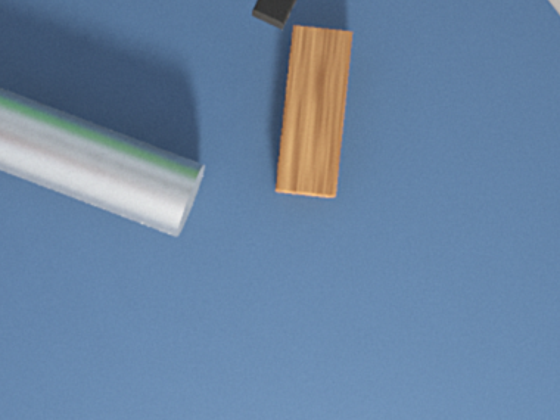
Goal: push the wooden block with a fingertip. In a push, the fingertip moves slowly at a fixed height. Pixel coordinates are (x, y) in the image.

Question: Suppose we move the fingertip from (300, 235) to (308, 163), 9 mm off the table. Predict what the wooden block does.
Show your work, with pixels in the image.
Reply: In the image, it goes mostly up.
The center of mass is at (313, 112).
The push's line passes through the center of mass.
Pushing up, through the center of mass, slides it with almost no turn.
Answer: It slides along with almost no turn.
